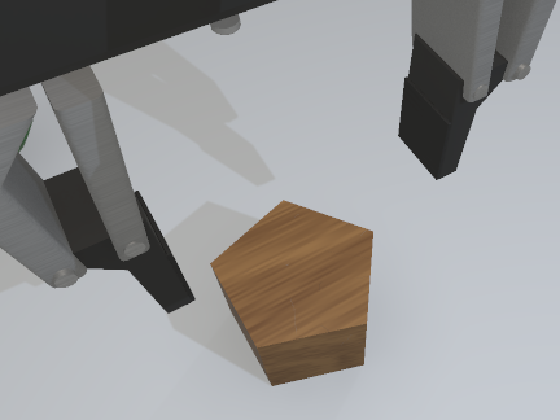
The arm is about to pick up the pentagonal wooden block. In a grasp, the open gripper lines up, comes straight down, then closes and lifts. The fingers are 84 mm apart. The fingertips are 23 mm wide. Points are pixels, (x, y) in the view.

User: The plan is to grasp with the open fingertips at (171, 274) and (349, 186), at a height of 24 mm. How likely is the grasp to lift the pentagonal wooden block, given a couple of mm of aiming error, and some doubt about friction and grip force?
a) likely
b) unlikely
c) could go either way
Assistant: b
